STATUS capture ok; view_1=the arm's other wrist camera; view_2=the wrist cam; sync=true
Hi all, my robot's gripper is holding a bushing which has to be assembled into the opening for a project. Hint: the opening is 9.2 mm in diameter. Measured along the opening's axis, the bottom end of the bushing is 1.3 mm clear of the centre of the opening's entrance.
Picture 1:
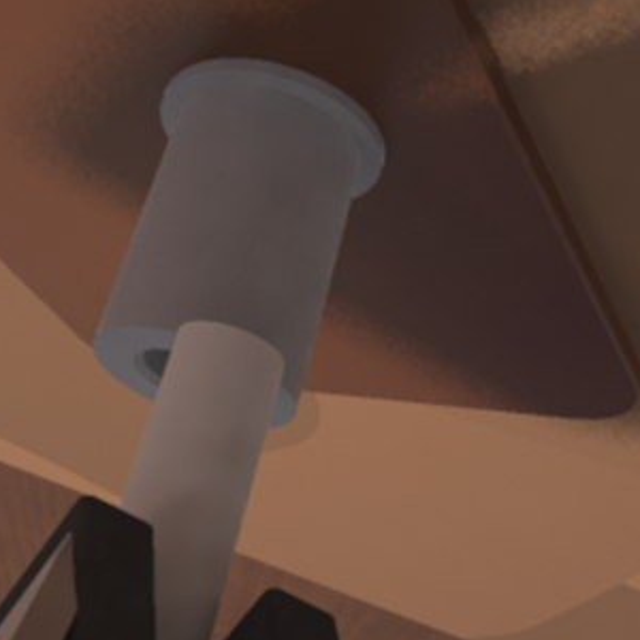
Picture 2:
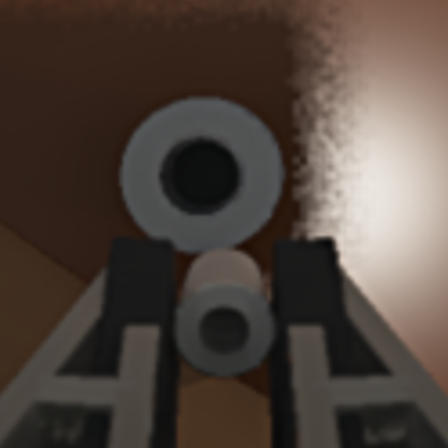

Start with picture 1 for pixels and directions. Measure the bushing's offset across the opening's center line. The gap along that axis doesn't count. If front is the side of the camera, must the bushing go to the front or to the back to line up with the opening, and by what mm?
To the back, 12.4 mm.
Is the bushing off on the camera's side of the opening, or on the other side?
the camera's side
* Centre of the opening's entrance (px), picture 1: [192, 380]
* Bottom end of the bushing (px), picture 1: [230, 349]
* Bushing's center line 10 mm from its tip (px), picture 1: [190, 480]
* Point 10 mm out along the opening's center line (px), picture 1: [154, 498]
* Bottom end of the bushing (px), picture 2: [224, 283]
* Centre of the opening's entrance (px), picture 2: [199, 176]
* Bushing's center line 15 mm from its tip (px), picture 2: [224, 303]
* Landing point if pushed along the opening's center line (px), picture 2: [224, 282]
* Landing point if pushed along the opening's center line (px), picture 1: [235, 332]
